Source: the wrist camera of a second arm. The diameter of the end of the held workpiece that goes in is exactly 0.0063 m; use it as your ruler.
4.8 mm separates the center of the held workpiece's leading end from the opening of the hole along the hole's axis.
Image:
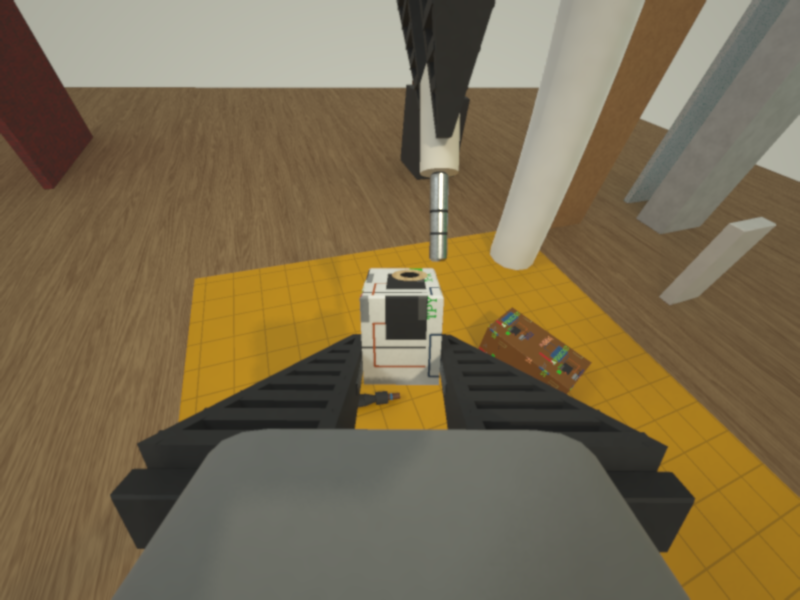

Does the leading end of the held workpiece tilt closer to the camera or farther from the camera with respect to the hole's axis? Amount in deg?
15° closer

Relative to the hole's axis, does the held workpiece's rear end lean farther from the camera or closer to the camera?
farther
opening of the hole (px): [409, 274]
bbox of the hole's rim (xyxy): [400, 271, 419, 277]
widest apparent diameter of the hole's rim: 20 px
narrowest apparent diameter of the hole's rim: 6 px
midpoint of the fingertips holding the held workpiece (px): [437, 140]
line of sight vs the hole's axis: 72°
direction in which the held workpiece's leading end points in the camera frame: [0.00, 0.99, 0.12]
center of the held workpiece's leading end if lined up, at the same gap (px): [409, 261]
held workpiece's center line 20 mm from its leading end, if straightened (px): [440, 202]
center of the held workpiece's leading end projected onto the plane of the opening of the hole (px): [437, 274]
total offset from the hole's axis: 1.00 cm
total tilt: 15°
